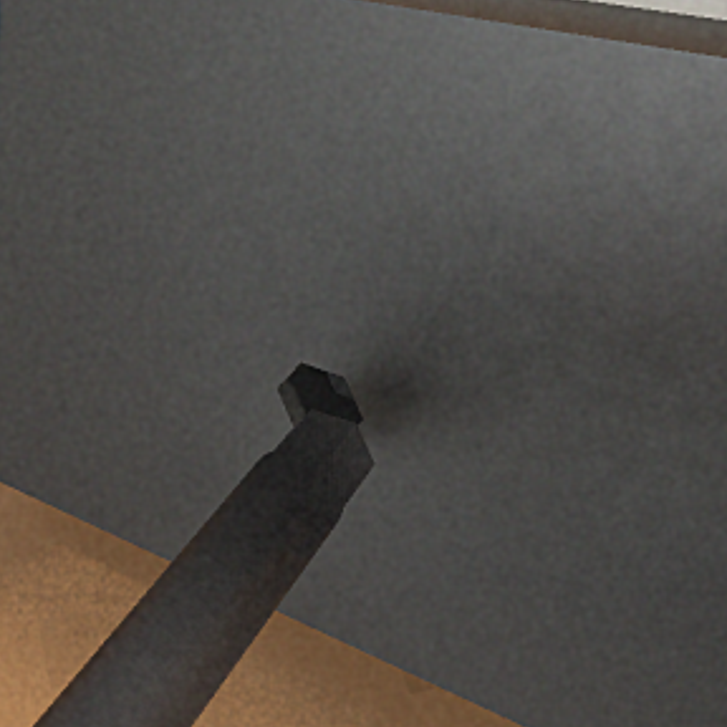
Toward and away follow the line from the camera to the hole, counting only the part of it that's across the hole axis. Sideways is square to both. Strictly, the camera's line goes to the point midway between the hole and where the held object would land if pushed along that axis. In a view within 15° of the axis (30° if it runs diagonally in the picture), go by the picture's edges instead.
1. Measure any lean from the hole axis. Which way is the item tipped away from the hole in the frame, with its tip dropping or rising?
rising
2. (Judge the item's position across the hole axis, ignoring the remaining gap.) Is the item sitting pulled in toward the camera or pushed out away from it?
Pulled in toward the camera, 3 mm.
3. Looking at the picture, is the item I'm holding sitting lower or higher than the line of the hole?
lower
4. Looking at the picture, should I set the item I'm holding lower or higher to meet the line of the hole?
higher
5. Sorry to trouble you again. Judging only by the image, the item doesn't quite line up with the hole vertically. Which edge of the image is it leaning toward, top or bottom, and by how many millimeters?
Bottom, 4 mm
